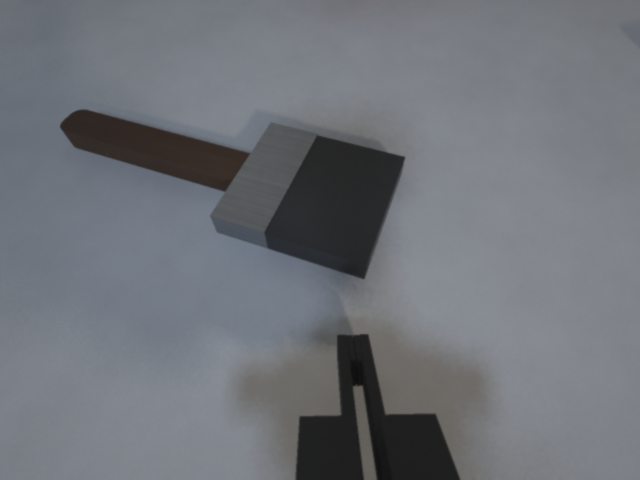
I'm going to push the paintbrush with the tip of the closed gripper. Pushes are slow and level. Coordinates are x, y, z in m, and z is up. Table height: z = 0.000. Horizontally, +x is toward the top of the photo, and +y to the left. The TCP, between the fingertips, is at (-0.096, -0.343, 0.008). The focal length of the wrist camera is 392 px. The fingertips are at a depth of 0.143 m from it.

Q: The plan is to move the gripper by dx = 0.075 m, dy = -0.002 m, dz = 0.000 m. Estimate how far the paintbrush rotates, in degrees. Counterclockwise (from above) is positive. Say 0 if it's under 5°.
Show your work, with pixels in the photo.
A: The push goes from (352, 347) to (350, 188).
In the photo, it goes mostly up.
The center of mass is at (255, 177).
The push's line passes right of the center of mass.
Pushing up, right of the center of mass, turns it counterclockwise.
Answer: 21

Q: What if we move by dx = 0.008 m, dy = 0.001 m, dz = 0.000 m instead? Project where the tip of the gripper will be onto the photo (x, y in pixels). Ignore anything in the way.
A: (350, 325)

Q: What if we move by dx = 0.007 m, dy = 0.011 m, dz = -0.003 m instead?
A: (323, 331)
